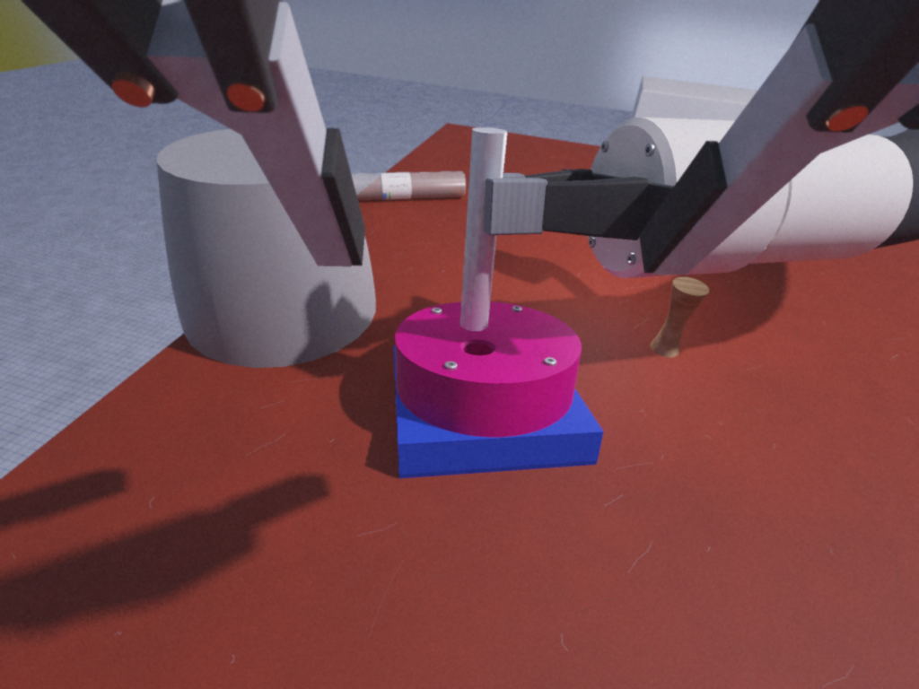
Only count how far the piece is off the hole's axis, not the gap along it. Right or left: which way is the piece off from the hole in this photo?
It's off to the left.
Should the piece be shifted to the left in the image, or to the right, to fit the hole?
It should be shifted to the right.
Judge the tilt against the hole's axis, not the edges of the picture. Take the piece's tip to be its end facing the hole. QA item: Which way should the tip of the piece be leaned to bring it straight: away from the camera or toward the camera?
The tip should be leaned 5° toward the camera.
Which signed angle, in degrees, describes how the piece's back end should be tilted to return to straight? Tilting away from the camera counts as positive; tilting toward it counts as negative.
+5°
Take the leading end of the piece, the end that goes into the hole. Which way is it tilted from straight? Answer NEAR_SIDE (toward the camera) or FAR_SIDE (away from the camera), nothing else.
FAR_SIDE
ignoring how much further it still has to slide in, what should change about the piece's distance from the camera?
make it closer
